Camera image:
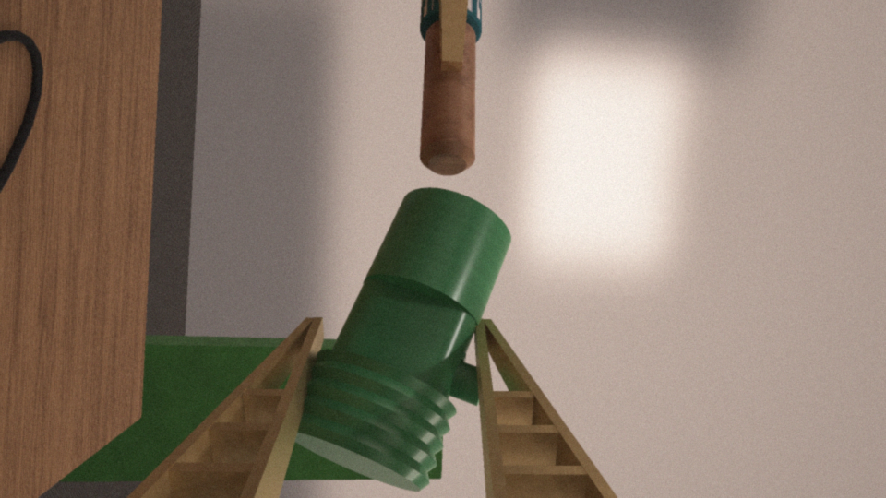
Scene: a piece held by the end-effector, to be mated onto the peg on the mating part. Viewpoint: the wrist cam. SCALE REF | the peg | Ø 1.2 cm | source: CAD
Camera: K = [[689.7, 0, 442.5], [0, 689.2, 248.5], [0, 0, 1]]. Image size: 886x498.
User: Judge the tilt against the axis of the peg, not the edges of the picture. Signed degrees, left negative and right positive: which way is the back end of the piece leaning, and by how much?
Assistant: -20°
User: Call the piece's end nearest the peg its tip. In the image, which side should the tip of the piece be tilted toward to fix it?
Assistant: Left
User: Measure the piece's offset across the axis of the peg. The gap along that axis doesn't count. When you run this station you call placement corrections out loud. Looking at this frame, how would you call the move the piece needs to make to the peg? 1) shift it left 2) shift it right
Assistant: 1
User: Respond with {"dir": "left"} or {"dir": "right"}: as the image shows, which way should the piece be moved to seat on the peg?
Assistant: {"dir": "left"}
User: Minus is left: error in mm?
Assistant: 2 mm
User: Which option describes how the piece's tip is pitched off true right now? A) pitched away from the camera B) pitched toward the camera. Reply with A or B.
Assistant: B
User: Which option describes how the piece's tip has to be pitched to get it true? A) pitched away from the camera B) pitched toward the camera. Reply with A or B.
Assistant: A
